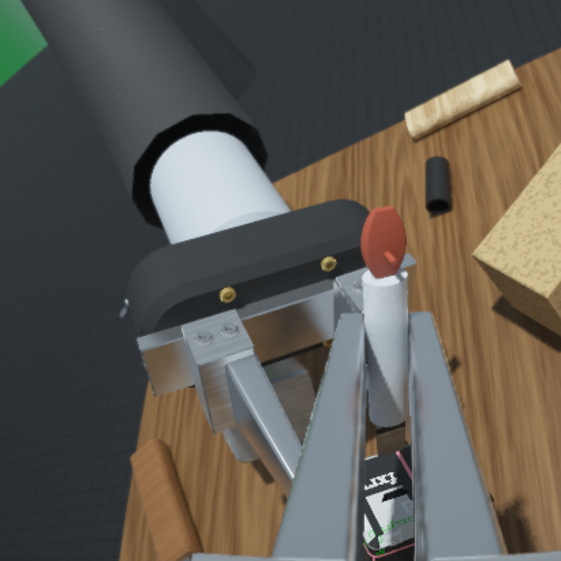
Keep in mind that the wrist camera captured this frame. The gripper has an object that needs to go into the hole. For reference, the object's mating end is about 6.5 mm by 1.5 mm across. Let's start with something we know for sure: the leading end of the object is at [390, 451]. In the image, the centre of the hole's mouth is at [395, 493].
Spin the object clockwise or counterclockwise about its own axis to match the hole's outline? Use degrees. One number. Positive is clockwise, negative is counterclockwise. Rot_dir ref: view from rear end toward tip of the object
0
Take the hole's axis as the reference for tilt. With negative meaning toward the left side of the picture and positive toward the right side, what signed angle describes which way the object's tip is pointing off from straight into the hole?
+2°
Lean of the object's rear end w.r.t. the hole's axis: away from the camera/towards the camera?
away
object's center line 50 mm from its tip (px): [383, 246]
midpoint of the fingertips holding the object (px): [386, 332]
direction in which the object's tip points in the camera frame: [0.04, 0.91, 0.41]
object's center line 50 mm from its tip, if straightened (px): [393, 260]
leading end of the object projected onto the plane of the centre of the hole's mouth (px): [389, 492]
